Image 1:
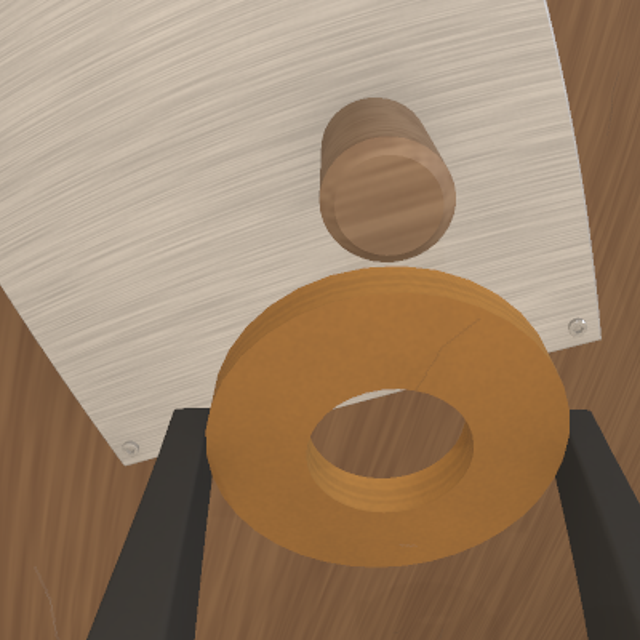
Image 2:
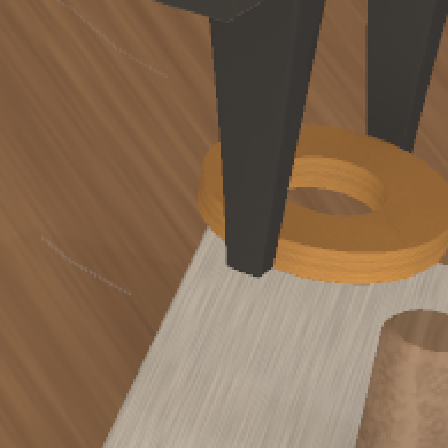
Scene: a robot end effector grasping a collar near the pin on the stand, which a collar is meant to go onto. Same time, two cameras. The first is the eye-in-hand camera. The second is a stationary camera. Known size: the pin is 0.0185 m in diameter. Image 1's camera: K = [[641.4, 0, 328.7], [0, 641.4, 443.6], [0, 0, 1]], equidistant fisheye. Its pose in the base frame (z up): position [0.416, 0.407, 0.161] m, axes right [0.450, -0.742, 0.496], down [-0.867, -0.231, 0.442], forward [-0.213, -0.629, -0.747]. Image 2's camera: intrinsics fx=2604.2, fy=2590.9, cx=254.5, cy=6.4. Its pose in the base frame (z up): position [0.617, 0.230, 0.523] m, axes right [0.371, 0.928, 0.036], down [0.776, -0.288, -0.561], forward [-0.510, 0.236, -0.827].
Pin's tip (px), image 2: (432, 330)
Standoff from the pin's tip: 13 mm
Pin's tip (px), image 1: (389, 206)
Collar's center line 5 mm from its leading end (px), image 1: (389, 446)
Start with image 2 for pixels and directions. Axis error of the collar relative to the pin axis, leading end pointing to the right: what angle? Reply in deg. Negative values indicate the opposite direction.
0
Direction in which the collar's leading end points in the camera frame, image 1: [-0.01, -0.67, 0.74]
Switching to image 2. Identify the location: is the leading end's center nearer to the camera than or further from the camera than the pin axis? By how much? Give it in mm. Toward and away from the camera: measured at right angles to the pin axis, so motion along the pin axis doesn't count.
Further, 10 mm
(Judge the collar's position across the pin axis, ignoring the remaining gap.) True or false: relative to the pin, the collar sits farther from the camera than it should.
True
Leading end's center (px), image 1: (386, 422)
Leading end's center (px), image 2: (323, 216)
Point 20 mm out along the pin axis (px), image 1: (405, 273)
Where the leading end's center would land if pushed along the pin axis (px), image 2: (311, 275)
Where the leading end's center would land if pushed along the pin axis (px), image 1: (380, 367)
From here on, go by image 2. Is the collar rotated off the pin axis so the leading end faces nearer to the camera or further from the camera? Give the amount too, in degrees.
0 deg
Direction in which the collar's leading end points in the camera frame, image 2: [-0.16, 0.89, 0.42]
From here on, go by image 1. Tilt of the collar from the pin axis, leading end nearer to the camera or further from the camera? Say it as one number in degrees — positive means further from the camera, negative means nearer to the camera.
0
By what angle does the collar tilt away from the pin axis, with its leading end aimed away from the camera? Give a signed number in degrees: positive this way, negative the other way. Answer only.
0
